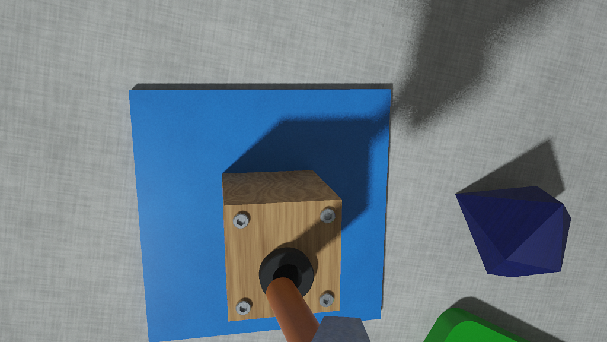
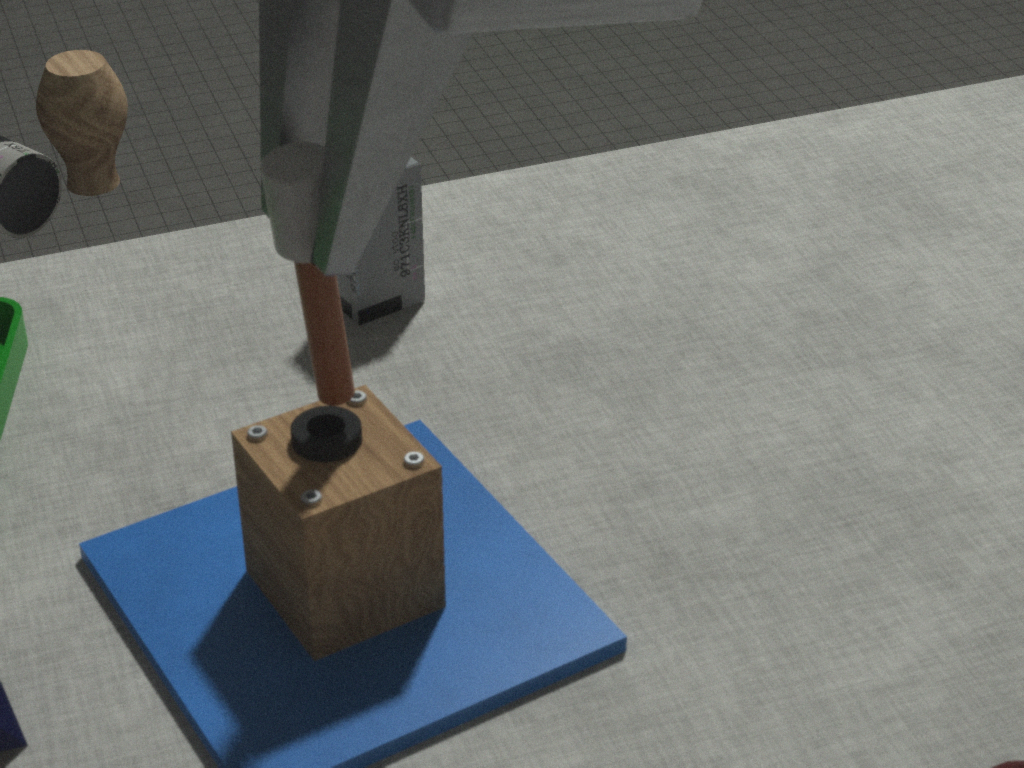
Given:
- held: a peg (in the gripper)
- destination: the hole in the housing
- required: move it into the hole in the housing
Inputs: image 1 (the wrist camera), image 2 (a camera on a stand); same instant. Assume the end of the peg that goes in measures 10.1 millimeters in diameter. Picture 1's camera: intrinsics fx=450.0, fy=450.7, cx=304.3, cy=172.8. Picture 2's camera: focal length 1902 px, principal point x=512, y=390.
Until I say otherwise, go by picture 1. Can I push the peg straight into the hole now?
Not yet. Tilt the peg's rear end 6° to the left, pivoting on its leading end. Move the peg 3.6 mm to the right and 1.1 mm away from the viewer. Then guide it straight in.
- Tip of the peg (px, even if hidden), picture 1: x=280, y=291
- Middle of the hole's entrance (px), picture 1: x=287, y=278
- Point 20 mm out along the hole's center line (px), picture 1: x=297, y=306
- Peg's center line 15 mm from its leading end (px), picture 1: x=292, y=312
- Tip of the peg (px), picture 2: x=336, y=394
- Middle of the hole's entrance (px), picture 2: x=325, y=425
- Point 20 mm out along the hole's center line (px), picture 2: x=321, y=366
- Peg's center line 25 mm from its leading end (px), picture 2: x=324, y=322
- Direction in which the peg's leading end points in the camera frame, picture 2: [0.07, 0.76, 0.65]
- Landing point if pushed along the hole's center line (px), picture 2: x=338, y=421
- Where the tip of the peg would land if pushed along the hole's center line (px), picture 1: x=277, y=279

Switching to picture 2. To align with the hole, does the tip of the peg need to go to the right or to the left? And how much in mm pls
3.4 mm left

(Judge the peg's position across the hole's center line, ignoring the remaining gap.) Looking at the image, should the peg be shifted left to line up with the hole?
Yes

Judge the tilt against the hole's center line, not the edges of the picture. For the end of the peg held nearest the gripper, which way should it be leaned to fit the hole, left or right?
right

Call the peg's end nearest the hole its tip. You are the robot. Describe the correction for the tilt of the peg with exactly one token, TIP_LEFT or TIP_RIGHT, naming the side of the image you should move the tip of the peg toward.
TIP_LEFT
